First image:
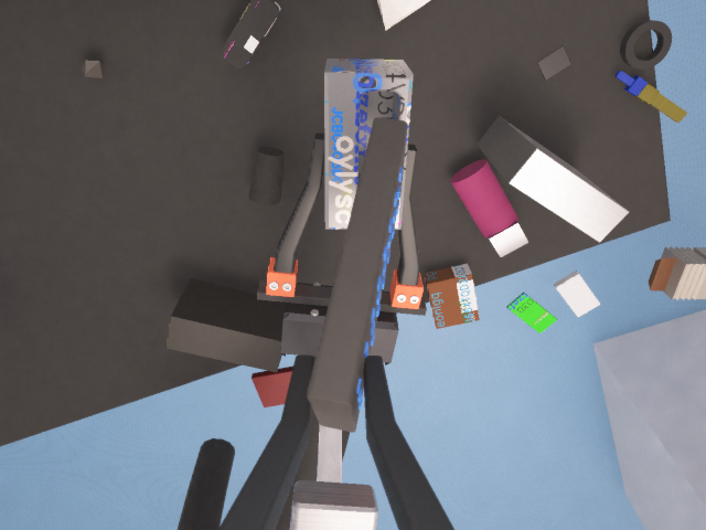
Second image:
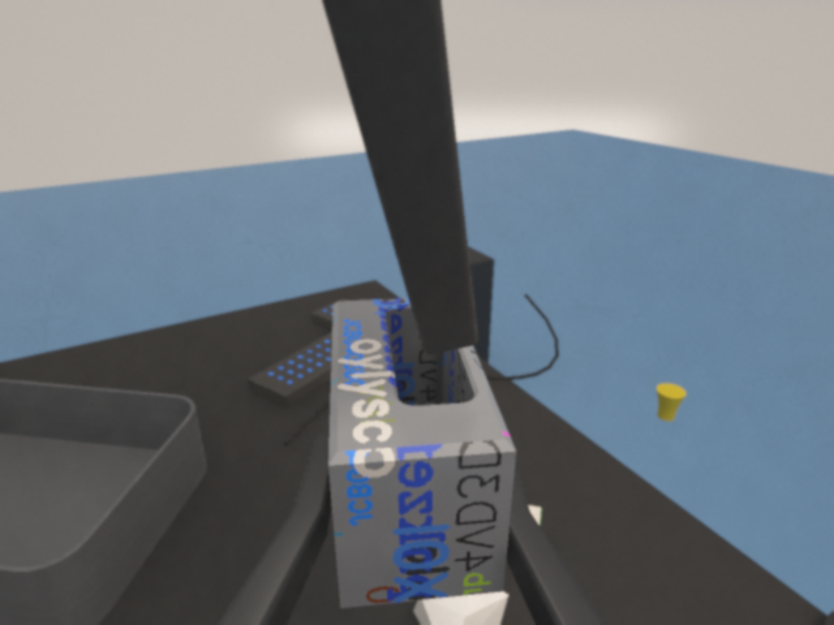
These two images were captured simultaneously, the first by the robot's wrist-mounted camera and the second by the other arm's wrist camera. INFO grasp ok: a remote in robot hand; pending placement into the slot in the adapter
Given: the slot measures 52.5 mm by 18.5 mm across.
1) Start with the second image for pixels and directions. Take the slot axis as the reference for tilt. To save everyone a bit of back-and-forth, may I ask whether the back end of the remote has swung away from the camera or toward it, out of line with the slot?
Toward

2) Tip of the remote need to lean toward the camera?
Yes

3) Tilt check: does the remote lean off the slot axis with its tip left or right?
Right

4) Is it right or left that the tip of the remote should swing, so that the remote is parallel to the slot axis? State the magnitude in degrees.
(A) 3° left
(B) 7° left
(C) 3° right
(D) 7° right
B

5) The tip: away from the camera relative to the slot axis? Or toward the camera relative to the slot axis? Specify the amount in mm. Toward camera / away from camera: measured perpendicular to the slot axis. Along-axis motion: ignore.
3 mm away

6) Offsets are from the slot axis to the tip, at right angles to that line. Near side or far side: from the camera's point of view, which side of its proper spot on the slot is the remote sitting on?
Far side

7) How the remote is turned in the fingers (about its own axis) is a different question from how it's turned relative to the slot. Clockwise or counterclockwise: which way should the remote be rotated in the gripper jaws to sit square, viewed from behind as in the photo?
Clockwise

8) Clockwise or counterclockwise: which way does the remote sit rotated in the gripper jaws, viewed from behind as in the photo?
Counterclockwise

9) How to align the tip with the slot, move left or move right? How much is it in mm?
3 mm left
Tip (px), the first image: (388, 158)
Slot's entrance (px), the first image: (378, 149)
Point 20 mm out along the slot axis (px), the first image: (381, 163)
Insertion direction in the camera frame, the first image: [-0.01, -0.49, 0.87]
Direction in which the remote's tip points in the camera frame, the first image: [0.20, -0.86, 0.46]
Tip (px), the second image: (435, 271)
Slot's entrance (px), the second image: (424, 346)
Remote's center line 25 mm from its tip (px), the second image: (422, 209)
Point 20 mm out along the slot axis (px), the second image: (424, 279)
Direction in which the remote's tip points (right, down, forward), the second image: [0.15, 0.51, 0.85]
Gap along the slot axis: 21 mm
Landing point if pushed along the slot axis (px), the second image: (434, 341)
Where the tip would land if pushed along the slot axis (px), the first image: (385, 144)

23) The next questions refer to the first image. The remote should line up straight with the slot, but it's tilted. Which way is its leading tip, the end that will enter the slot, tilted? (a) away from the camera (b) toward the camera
b
